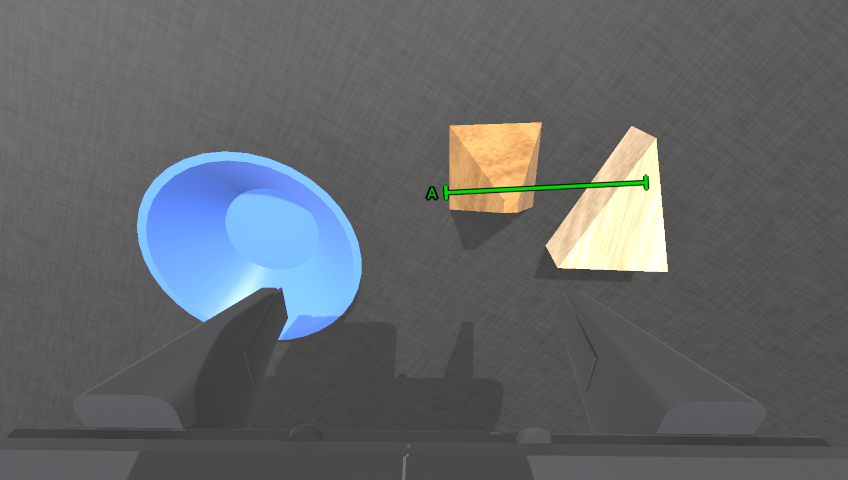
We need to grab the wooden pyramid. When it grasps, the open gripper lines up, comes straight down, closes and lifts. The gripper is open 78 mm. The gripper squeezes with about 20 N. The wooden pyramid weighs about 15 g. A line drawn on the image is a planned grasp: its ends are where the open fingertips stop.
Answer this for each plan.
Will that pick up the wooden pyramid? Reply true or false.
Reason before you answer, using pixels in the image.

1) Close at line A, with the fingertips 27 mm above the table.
Open fingertips: (446, 192) and (646, 182)
Way in: clear.
The fingers overlap it by 15 mm from their tips.
Width at the pads: 17 mm
Once gripped, the pads press on it about 20° from head-on.
Weight: about 15 g
Center of mass: (497, 177), 1 mm horizontally from the middle of where it's gripped
The pads can hold that.
Answer: true
